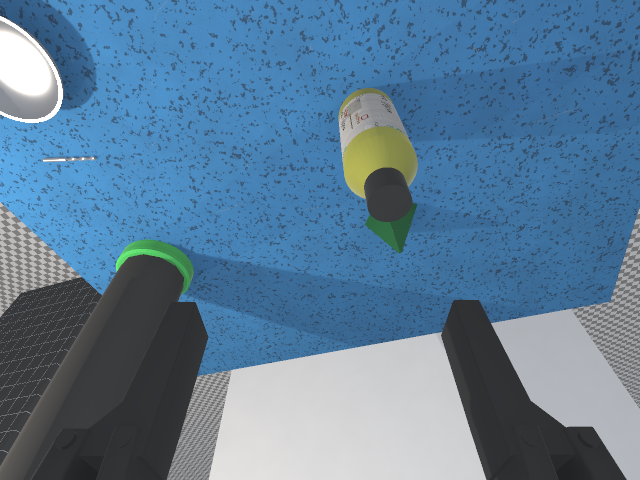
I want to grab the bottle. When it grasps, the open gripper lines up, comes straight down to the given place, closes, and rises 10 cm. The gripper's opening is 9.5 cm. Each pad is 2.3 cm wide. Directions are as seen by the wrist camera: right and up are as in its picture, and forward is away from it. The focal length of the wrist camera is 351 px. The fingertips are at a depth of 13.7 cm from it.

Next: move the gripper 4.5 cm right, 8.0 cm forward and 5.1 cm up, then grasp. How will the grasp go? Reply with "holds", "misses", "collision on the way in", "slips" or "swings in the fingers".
misses

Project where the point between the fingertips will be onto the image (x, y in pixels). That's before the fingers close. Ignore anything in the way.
(395, 207)

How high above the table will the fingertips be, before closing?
14.9 cm

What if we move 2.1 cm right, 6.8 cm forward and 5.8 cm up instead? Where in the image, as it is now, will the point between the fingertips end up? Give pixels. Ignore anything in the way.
(358, 194)

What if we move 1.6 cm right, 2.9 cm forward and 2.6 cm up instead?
(358, 249)
